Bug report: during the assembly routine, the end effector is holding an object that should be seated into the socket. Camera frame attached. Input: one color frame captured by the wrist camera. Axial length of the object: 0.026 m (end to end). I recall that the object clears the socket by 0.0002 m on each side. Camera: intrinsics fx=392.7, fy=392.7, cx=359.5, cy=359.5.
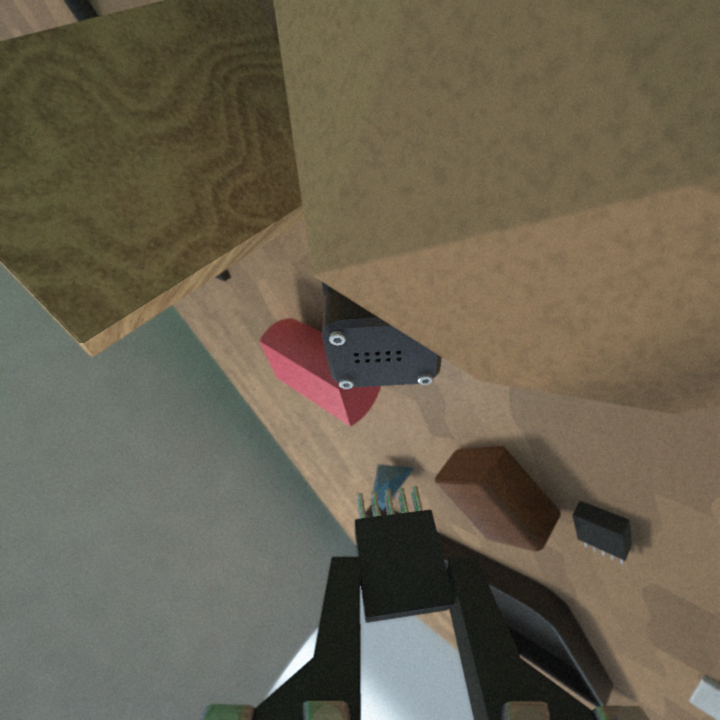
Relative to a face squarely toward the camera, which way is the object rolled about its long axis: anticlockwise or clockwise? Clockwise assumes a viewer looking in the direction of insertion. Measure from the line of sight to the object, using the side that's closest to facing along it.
Clockwise

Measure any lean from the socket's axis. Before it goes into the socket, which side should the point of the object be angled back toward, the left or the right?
It should be angled back toward the right.

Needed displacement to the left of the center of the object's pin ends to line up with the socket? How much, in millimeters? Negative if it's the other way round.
1

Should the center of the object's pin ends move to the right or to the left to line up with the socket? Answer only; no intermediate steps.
Left

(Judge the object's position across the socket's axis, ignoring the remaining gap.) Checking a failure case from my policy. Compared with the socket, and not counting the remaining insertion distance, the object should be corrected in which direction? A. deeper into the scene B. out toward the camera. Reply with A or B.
A

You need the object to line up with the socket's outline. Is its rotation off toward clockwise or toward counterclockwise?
It's off toward clockwise.

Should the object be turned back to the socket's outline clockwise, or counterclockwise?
counterclockwise
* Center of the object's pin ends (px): x=387, y=493
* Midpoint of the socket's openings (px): x=378, y=357
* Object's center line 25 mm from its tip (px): x=407, y=607
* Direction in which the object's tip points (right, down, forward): [-0.13, -0.75, 0.65]
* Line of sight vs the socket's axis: 50 degrees
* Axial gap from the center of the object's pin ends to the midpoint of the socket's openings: 47 mm
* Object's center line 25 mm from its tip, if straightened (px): x=391, y=608
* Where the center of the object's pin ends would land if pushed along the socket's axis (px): x=381, y=354
